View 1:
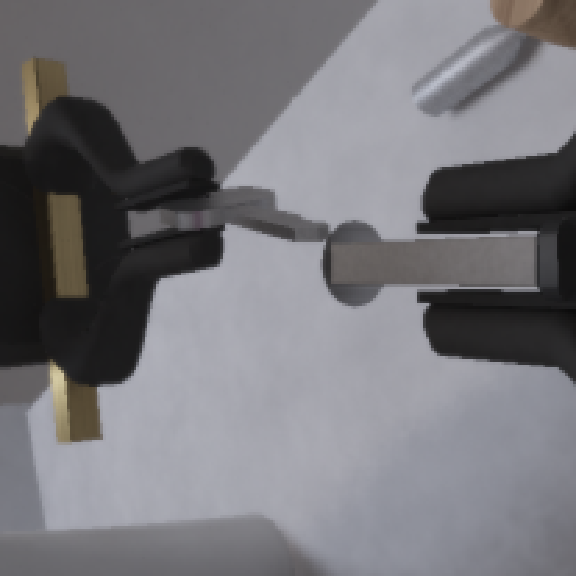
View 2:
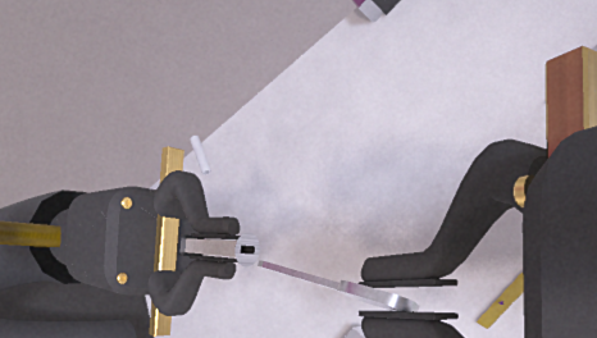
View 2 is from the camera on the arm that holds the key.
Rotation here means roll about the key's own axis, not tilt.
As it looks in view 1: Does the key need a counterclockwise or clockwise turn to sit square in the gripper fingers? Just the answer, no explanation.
clockwise

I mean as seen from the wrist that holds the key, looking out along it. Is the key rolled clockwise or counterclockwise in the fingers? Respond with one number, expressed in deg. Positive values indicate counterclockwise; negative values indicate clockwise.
-9

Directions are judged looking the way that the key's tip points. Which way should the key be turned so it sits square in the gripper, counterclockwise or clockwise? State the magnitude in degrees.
9° counterclockwise
